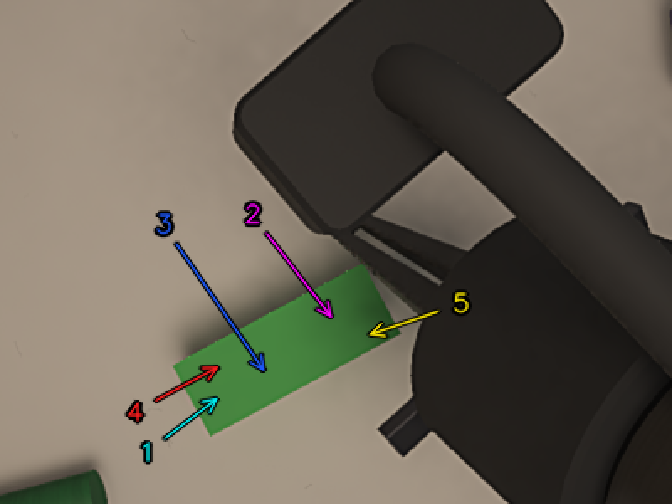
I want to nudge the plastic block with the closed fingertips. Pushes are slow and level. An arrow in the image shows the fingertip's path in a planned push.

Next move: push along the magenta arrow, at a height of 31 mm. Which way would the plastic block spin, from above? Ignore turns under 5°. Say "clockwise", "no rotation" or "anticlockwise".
clockwise
